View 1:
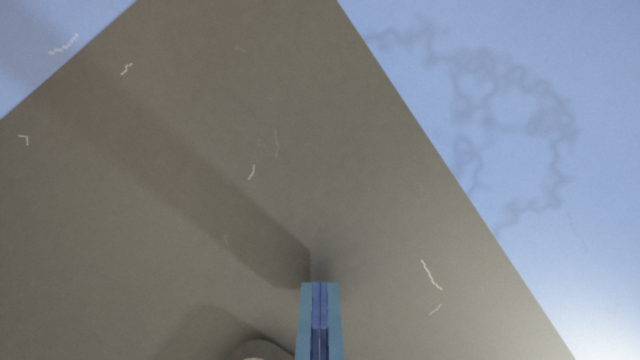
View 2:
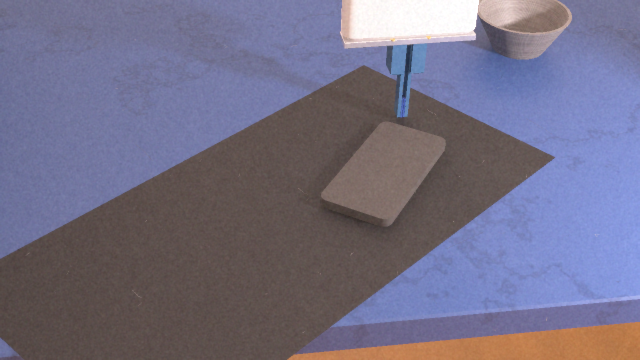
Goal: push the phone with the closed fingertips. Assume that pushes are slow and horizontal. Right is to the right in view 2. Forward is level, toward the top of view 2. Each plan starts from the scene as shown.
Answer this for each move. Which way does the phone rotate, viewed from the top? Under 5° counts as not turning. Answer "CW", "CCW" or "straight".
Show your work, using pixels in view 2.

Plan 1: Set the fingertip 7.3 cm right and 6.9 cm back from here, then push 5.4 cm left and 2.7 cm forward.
Center of mass: [385, 170]
Path: [484, 156] to [423, 138]
Looking along the push, its line passes 6.5 cm right of the center of mass.
Pushing on the right turns it counterclockwise.
Answer: CCW

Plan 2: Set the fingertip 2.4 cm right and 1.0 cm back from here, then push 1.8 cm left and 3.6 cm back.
Center of mass: [385, 170]
Path: [425, 120] to [409, 140]
Looking along the push, its line passes 0.1 cm left of the center of mass.
That leaves almost no lever to turn it.
Answer: straight
